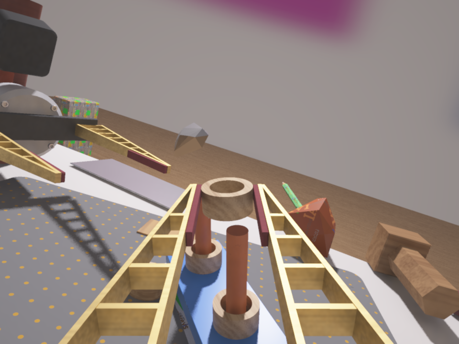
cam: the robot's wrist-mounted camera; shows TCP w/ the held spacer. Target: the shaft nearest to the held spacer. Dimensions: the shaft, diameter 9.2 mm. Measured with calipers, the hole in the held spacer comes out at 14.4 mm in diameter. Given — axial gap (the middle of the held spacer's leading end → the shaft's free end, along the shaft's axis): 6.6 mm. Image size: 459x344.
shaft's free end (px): (237, 230)
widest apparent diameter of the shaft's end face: 22 px
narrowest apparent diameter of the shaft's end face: 11 px
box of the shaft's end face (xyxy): [226, 224, 248, 236]
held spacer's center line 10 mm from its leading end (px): (227, 187)
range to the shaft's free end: 13.8 cm
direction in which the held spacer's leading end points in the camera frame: [0.03, 0.94, 0.33]
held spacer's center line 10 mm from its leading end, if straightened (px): (228, 187)
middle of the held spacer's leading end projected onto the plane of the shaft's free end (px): (227, 223)
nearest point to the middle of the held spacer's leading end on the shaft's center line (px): (237, 215)

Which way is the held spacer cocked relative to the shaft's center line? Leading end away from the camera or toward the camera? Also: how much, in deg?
0°

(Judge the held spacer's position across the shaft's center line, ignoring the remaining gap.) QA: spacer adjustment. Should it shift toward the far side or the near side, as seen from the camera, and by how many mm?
Near side, 6 mm

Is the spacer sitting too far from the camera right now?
Yes

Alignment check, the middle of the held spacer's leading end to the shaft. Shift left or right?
right
